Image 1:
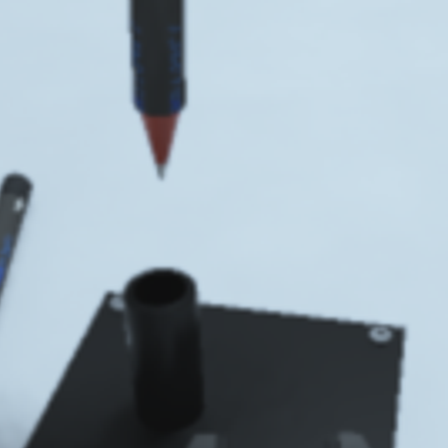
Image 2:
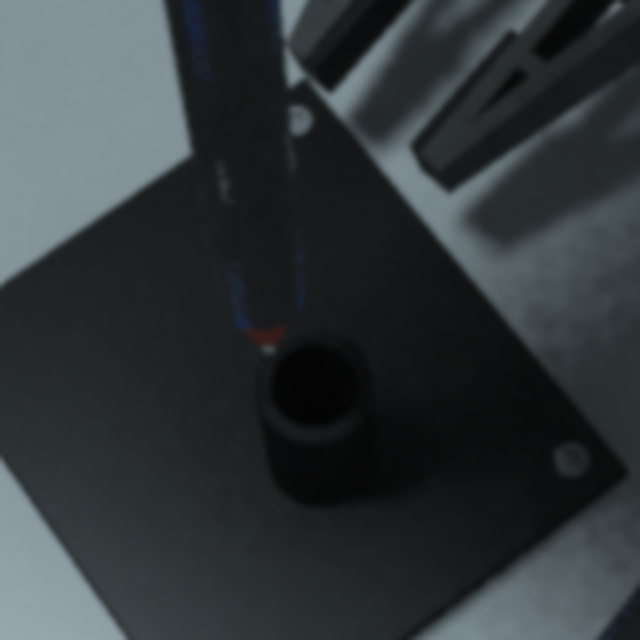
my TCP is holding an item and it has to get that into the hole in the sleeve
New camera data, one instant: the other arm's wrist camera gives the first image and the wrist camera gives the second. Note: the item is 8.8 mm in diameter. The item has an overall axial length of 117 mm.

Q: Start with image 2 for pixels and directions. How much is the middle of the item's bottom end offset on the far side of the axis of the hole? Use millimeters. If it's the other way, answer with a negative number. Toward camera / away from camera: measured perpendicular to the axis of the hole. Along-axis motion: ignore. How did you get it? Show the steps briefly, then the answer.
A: Image 2: bottom at (269, 349), hole at (314, 385)
Image 1: bottom at (161, 178), hole at (159, 288)
Let g be the gap along the axis, d the offset away from image 2's camera, and s the offset to the right in image 2
s ≈ -4.4 mm
In image 2 it looks 4.3 mm out along the axis: 0.3 g + 0.95 d + 0.03 s = 4.3
In image 1 it looks 19.1 mm out along the axis: 0.78 g - 0.47 d - 0.41 s = 19.1
Solving: g = 21.0 mm, d = -2.0 mm
Answer: -2.0
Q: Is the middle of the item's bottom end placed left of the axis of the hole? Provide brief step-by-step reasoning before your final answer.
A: Bottom at (269, 349), hole at (314, 385)
Gap along the axis ≈ 20.9 mm
Pushed straight in, it lands at (278, 407)
Its miss has a component of 38.4 px left
Scale that way ≈ 8.66 px/mm
Offset = 38.4 / 8.66 = 4.4 mm
Answer: Yes
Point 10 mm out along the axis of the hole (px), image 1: (156, 244)
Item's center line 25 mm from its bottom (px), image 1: (158, 49)
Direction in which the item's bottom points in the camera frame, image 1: [-0.04, 0.80, 0.60]
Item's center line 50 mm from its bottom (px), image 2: (238, 118)
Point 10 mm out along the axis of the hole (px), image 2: (311, 358)
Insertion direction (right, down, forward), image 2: [0.05, 0.36, 0.93]
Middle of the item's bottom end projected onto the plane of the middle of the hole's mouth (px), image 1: (169, 273)
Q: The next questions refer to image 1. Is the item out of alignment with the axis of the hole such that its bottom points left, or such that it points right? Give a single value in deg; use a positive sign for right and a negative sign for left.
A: -3
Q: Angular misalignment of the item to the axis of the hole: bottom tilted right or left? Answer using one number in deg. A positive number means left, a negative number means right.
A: 3
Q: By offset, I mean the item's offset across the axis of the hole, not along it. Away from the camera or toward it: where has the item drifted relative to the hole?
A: Away from it
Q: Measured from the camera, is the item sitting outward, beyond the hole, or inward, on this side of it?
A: Outward
